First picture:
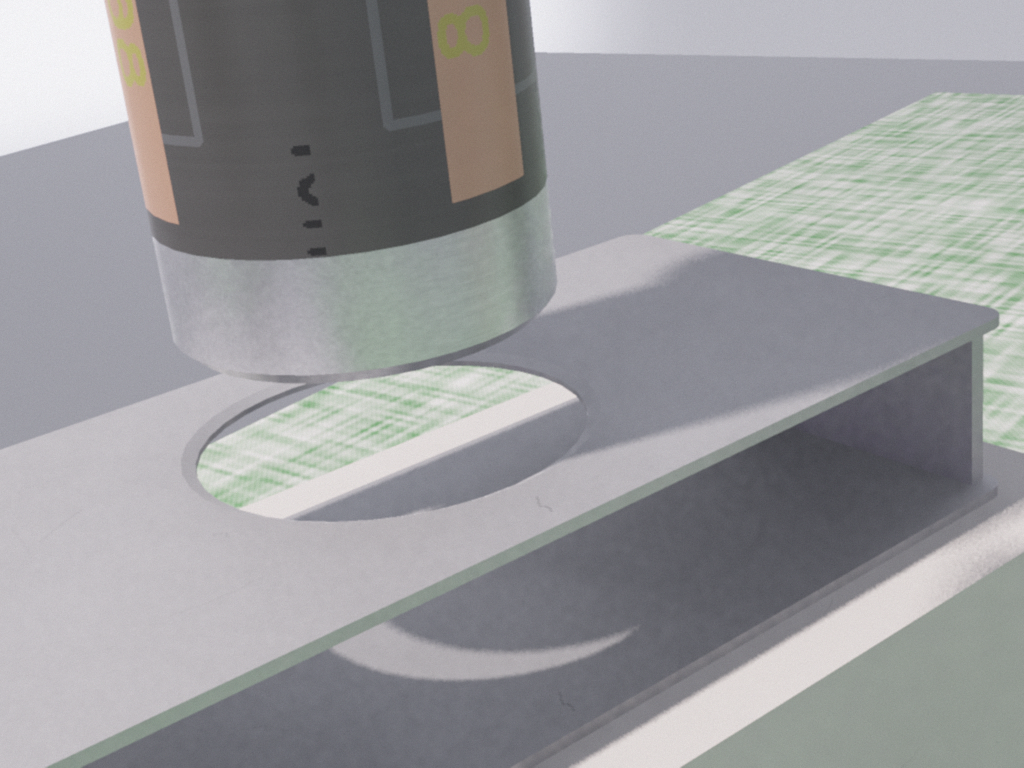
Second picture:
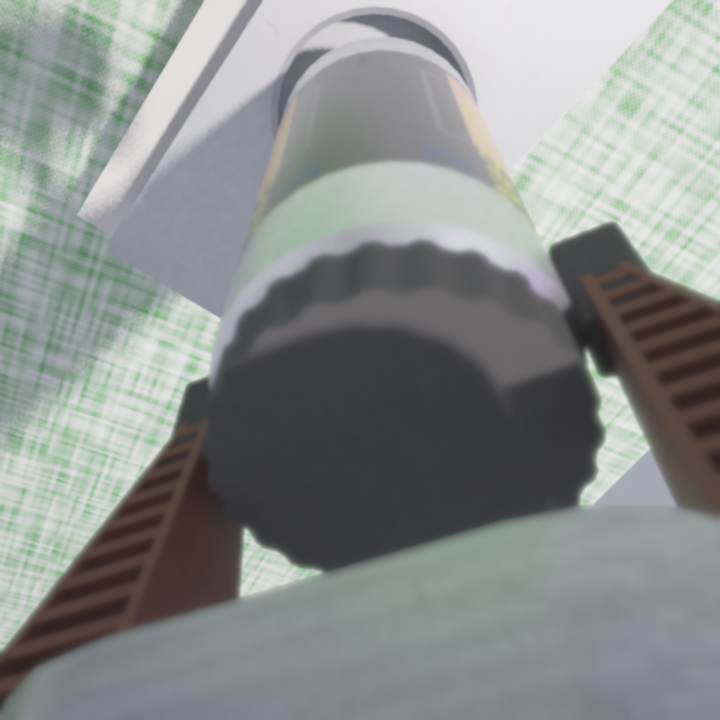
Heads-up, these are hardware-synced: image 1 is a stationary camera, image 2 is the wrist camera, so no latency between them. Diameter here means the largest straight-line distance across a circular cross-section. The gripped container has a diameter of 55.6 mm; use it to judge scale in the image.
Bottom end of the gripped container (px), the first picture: (367, 313)
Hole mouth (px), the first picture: (391, 426)
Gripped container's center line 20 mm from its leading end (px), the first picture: (347, 179)
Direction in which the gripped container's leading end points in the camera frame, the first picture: [0.10, 0.92, 0.38]
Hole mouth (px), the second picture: (374, 120)
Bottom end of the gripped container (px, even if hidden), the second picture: (380, 141)
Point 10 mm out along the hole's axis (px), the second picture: (375, 131)
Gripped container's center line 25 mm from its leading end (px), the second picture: (382, 174)
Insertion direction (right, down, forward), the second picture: [-0.01, -0.60, 0.80]
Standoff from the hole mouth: 17.7 mm
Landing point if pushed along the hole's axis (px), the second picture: (378, 121)
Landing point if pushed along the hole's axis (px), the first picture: (384, 425)
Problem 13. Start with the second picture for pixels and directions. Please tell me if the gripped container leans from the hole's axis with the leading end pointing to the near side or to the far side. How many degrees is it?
1° to the far side
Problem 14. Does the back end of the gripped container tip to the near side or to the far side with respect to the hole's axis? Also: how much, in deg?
1° to the near side
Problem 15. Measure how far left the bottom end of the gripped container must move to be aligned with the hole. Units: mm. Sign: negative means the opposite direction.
1.2
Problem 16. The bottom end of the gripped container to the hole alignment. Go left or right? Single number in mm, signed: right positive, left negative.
-1.2
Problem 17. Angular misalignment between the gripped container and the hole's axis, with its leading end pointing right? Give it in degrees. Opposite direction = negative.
0
